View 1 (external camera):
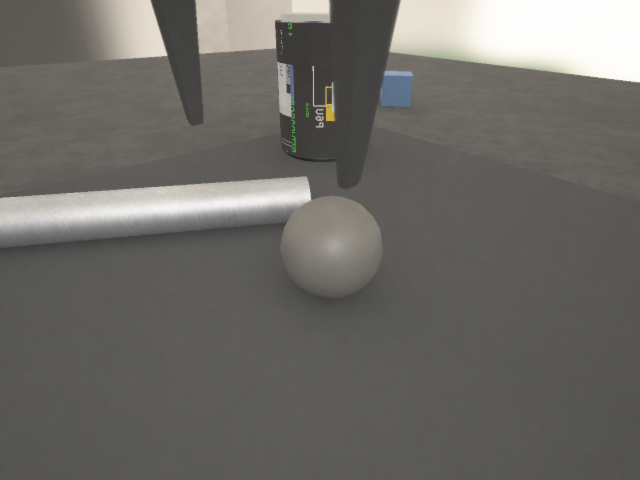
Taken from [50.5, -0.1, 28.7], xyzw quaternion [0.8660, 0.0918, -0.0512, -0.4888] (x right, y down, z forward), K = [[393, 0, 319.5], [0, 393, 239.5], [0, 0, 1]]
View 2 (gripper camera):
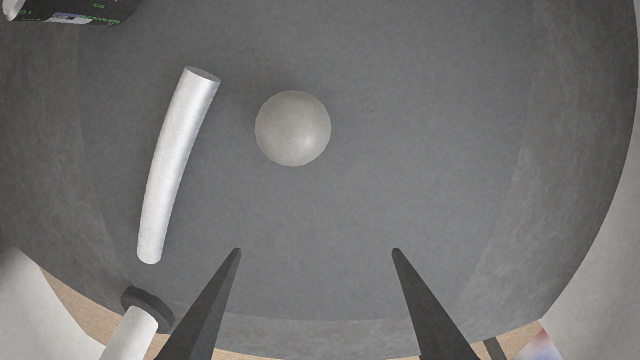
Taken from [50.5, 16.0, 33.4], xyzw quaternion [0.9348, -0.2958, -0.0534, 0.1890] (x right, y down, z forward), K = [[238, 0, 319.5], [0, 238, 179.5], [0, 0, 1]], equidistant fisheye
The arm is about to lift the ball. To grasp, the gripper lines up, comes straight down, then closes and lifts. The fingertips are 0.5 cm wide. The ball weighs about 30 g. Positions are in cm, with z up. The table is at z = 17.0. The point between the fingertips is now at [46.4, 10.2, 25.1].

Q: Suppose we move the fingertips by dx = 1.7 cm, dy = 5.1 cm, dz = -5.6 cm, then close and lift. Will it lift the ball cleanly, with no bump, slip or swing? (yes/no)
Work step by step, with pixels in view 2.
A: Open fingertips: [233, 121] and [350, 119]
Their height above the table: 2.6 cm
Way in: clear.
The fingers overlap it by 1.9 cm from their tips.
Width at the pads: 4.3 cm
Once gripped, the pads press on it about 15° from head-on.
Weight: about 30 g
Center of mass: [292, 128], 0.6 cm horizontally from the middle of where it's gripped
The pads can hold that.
Answer: yes

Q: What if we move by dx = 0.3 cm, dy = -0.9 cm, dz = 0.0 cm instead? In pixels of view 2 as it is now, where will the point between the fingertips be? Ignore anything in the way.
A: [333, 263]

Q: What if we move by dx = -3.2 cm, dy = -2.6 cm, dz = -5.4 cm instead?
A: [301, 246]
